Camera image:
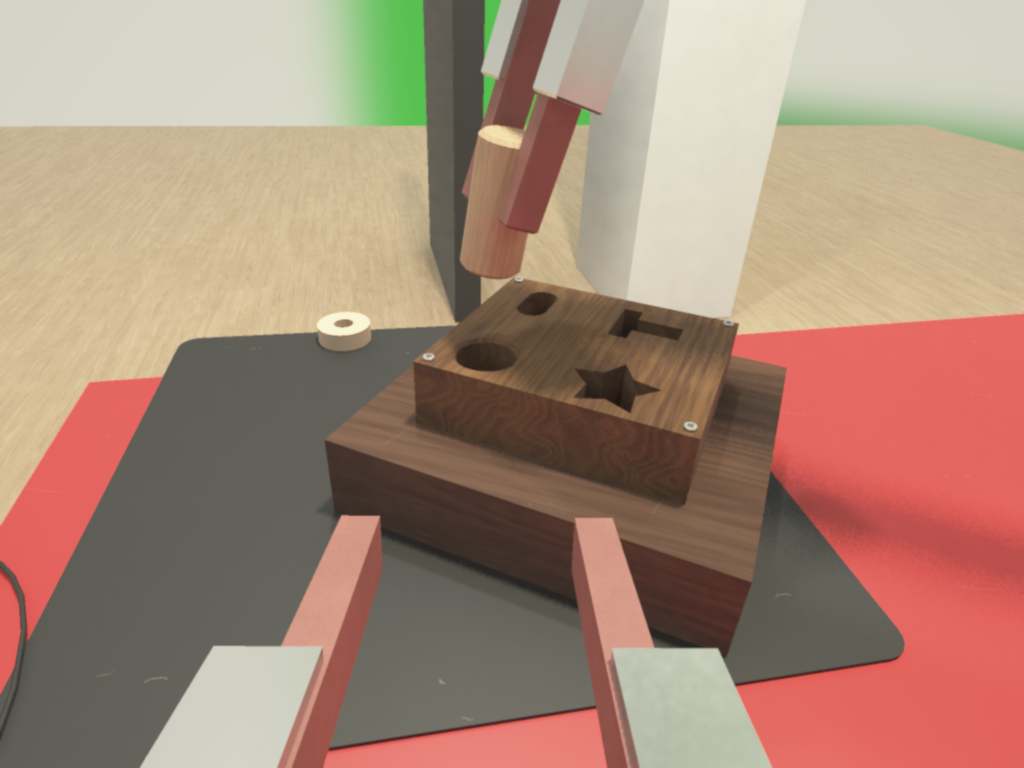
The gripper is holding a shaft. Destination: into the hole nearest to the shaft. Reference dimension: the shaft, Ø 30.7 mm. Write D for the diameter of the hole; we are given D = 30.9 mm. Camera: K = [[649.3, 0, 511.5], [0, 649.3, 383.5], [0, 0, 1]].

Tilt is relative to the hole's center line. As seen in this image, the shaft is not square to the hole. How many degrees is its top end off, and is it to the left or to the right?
8.1 degrees, to the right

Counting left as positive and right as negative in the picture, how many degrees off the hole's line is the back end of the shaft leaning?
-8.1°

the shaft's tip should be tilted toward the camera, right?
yes

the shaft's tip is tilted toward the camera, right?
no

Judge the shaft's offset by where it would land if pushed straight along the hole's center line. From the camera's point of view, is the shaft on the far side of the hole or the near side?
The far side

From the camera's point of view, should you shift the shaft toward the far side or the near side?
The near side
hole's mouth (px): [486, 353]
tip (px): [489, 267]
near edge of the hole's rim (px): [486, 369]
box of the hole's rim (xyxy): [455, 339, 517, 369]
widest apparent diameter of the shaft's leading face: 53 px
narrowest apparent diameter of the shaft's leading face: 22 px
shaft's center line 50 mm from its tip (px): [507, 167]
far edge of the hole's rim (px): [486, 339]
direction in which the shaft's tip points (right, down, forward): [-0.18, 0.82, 0.55]
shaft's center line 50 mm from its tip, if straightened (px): [492, 164]
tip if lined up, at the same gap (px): [487, 284]
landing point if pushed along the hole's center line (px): [488, 334]
